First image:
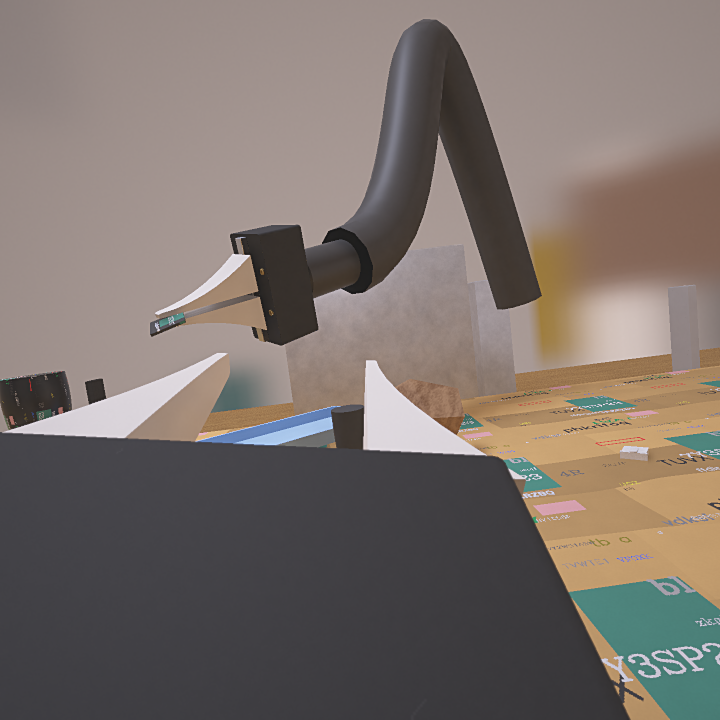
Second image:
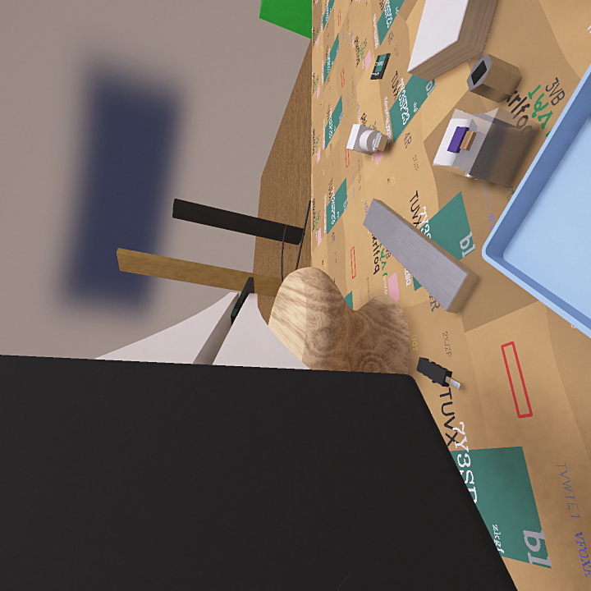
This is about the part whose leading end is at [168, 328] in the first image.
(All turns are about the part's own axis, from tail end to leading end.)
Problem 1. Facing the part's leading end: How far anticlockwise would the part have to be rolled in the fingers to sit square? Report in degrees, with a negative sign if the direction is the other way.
-10
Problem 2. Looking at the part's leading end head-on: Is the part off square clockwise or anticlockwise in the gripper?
Anticlockwise
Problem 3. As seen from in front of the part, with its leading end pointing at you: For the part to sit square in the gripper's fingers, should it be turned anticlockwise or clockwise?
Clockwise
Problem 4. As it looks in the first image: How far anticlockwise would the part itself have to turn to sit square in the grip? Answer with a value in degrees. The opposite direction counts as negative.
-10
